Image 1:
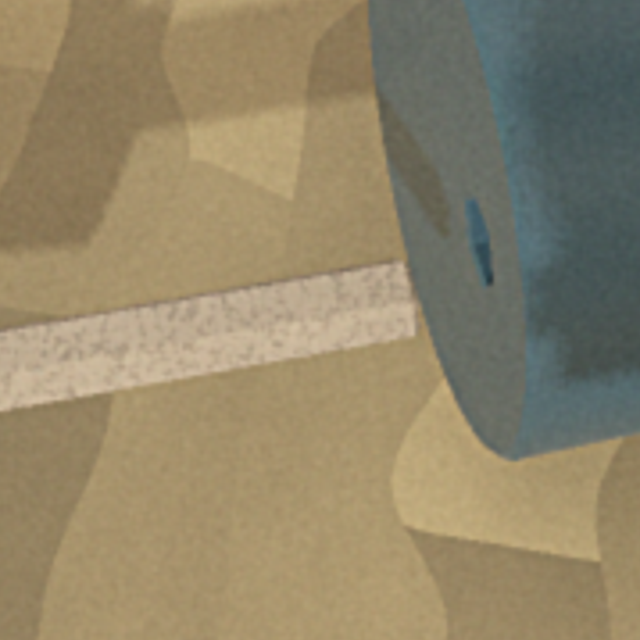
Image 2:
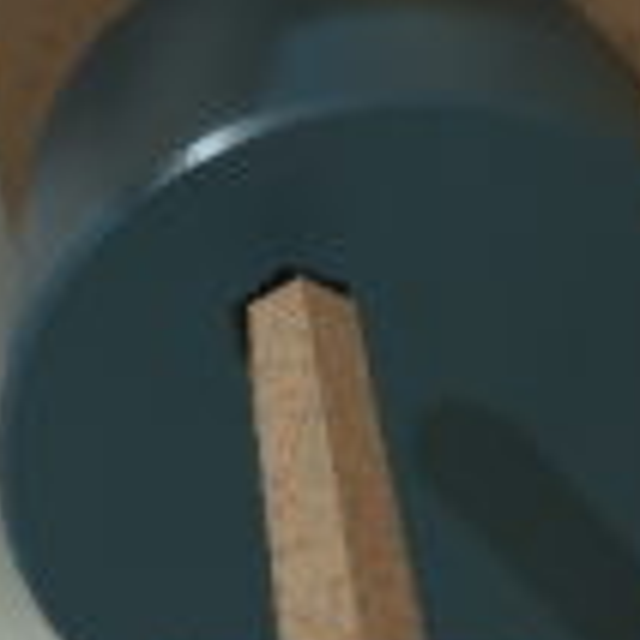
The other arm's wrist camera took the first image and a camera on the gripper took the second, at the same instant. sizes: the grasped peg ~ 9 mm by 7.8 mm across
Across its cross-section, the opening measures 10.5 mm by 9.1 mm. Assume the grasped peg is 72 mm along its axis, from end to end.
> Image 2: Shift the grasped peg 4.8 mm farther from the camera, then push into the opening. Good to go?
Not yet. Turn the grasped peg 9 degrees counterclockwise, as seen from its tail end. Then make that move, and push it straight in.
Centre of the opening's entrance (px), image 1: (478, 240)
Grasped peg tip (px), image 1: (411, 296)
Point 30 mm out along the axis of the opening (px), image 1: (201, 297)
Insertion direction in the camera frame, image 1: [0.97, -0.20, 0.14]
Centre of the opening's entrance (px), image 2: (297, 327)
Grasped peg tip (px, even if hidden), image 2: (300, 325)
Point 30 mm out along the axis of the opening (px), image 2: (330, 543)
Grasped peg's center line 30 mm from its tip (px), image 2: (338, 569)
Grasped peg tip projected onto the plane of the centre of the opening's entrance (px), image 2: (292, 273)
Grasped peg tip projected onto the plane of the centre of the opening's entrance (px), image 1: (491, 279)
